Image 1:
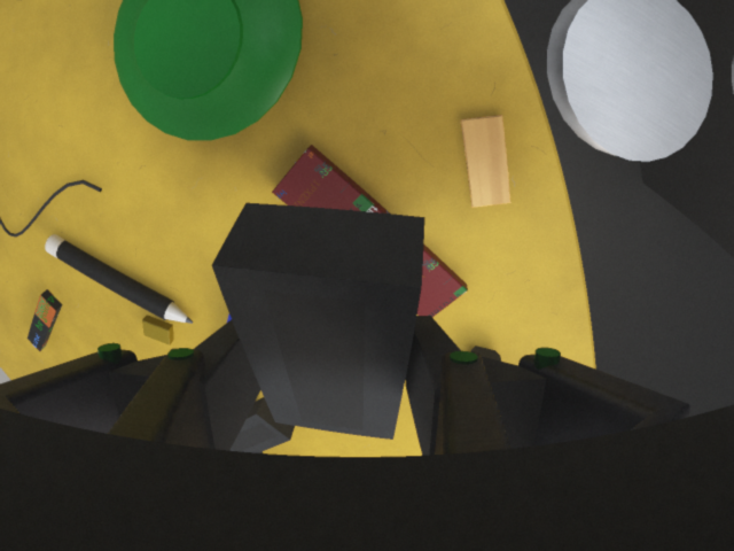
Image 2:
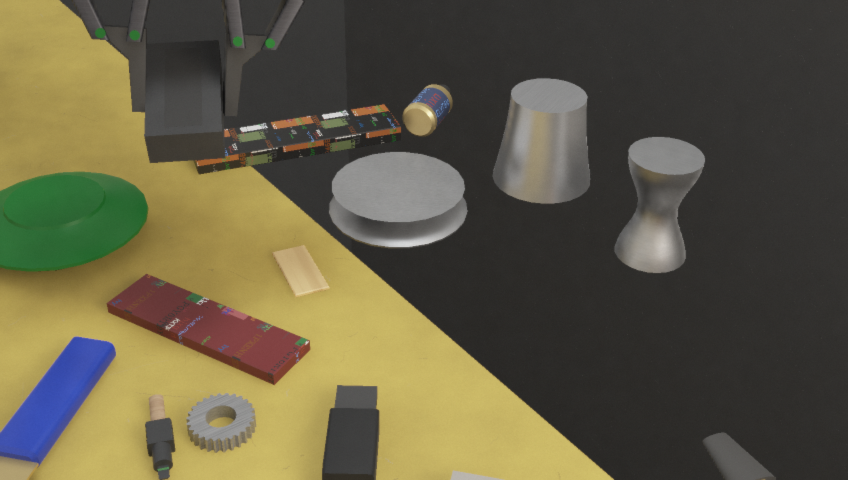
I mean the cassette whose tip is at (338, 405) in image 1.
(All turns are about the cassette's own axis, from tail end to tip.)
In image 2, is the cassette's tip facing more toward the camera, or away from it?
Toward
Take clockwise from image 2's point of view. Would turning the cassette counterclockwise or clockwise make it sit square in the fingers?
Clockwise
